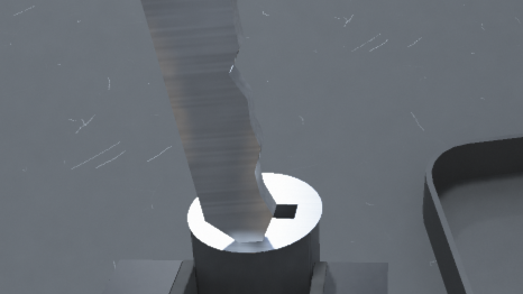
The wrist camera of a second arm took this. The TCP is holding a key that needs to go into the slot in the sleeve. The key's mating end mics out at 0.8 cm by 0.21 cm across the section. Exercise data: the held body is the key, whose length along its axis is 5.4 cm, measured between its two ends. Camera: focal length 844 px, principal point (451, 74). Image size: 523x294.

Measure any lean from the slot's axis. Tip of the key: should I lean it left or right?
Left.

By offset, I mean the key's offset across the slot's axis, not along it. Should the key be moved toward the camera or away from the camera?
away from the camera

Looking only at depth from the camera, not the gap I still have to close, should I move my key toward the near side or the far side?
Toward the far side.
